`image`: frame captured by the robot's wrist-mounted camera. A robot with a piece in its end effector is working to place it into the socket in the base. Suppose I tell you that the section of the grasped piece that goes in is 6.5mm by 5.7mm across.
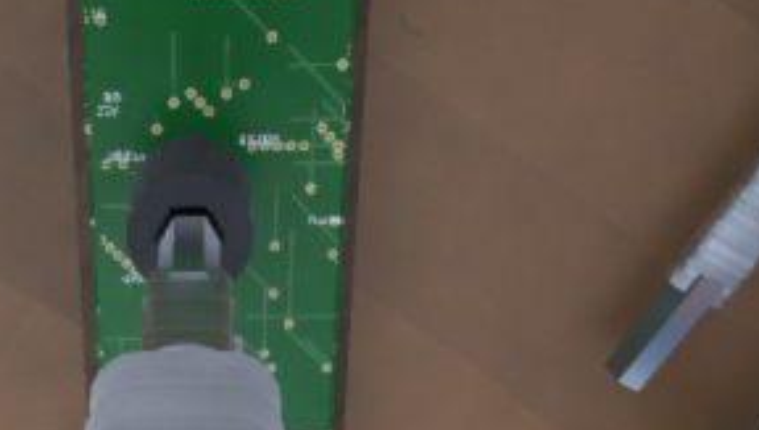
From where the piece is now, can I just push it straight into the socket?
Yes. It's lined up and straight, so push it straight in.
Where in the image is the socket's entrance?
(189, 237)
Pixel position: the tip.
(189, 240)
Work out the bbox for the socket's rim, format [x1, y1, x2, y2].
[157, 208, 222, 266]
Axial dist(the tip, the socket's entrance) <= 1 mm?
Yes
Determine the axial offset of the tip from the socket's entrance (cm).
0.06 cm
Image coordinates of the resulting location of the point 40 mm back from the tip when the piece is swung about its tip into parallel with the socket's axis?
(184, 399)
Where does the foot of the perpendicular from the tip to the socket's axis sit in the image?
(189, 239)
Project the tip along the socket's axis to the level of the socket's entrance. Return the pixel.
(190, 238)
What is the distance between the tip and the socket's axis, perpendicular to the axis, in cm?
0.00 cm
